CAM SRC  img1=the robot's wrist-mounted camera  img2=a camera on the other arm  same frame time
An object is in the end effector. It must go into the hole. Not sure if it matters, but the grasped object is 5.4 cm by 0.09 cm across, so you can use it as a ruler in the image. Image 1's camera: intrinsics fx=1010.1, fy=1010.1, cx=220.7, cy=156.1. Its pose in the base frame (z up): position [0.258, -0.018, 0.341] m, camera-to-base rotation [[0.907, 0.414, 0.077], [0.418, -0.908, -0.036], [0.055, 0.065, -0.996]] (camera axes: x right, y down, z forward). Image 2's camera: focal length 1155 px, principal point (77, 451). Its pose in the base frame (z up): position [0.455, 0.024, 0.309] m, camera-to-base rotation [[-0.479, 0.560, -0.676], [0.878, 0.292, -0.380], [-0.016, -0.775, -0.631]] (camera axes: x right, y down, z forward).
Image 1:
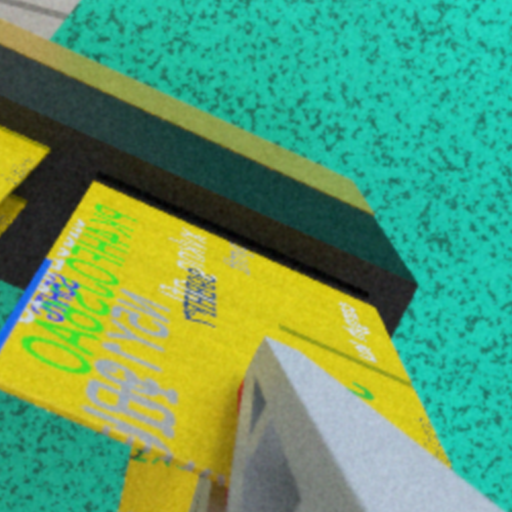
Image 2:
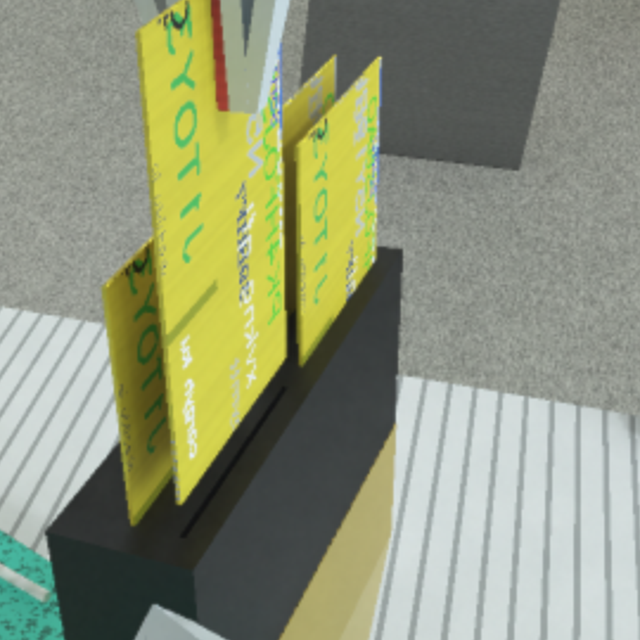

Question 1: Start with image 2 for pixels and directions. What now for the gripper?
It's lined up and straight, so slide it straight in.
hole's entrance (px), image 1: (234, 235)
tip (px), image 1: (235, 247)
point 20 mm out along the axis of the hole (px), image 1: (236, 266)
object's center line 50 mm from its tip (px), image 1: (241, 350)
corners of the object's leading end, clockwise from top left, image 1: (101, 184), (367, 304), (365, 308), (99, 188)
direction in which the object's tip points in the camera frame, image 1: [0.00, -0.17, 0.99]
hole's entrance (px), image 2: (237, 456)
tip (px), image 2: (235, 425)
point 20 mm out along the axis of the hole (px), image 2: (233, 373)
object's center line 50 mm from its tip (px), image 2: (224, 191)
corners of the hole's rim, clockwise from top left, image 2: (280, 388), (286, 389), (187, 535), (180, 534)
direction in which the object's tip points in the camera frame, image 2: [0.12, 0.81, 0.58]
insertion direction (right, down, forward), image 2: [0.12, 0.80, 0.58]
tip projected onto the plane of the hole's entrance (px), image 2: (237, 456)
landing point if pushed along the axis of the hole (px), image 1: (234, 235)
